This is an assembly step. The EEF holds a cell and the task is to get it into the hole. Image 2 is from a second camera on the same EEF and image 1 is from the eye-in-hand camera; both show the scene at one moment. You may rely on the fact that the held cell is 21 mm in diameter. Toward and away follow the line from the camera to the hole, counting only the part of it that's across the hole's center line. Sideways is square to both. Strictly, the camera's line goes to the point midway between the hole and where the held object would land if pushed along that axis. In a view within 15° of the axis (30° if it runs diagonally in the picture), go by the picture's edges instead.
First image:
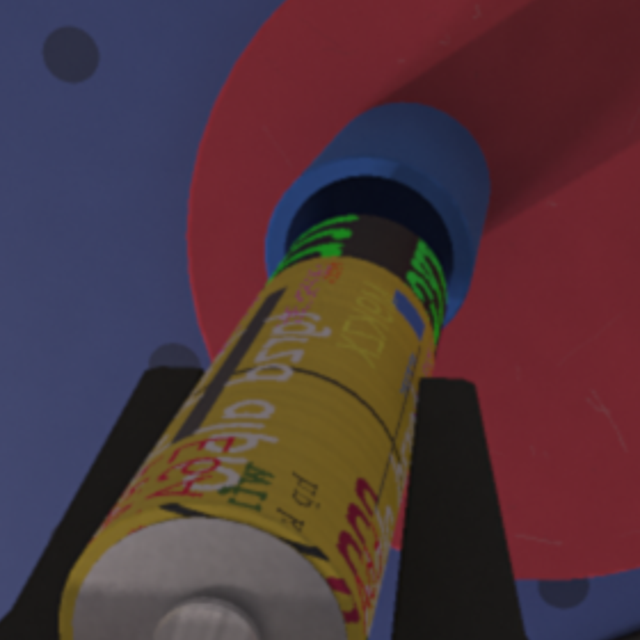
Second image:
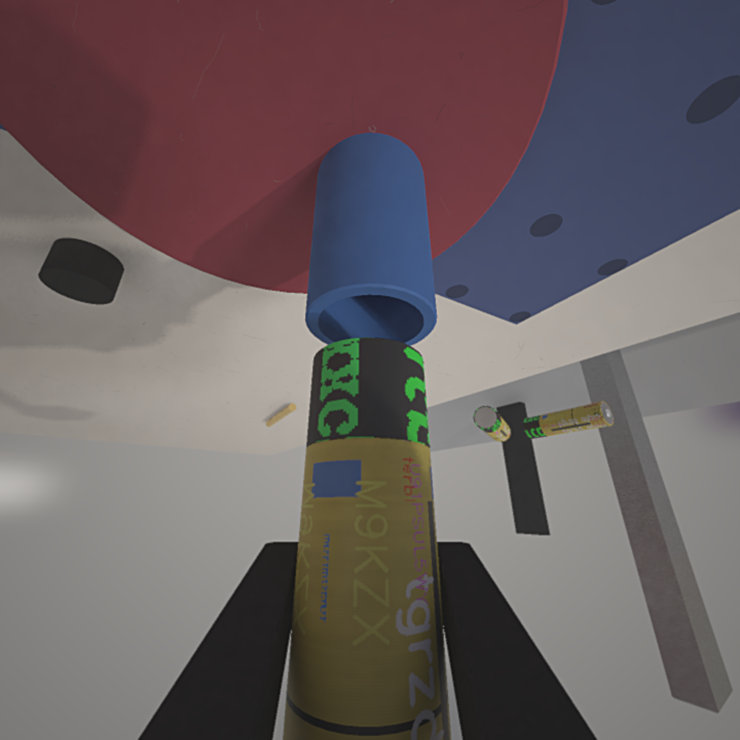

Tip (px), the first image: (362, 296)
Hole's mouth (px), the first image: (368, 258)
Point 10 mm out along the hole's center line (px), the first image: (356, 281)
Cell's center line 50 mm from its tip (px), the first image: (273, 497)
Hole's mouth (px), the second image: (370, 326)
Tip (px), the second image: (368, 362)
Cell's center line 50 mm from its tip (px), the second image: (367, 712)
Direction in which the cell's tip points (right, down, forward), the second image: [0.00, -0.91, 0.41]
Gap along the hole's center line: 0.009 m
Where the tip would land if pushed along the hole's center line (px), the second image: (368, 320)
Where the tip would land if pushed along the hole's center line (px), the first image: (373, 273)
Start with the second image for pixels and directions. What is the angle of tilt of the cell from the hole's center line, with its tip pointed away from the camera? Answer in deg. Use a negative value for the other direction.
1
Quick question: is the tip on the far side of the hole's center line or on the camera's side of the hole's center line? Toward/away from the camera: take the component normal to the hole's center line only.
Camera's side
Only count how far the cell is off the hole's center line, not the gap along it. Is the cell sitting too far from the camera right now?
No
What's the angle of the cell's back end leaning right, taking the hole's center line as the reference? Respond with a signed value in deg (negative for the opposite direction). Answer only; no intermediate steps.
0
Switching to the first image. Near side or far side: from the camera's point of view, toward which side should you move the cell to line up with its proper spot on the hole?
Near side
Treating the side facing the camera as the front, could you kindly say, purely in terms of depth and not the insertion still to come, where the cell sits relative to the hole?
Behind it
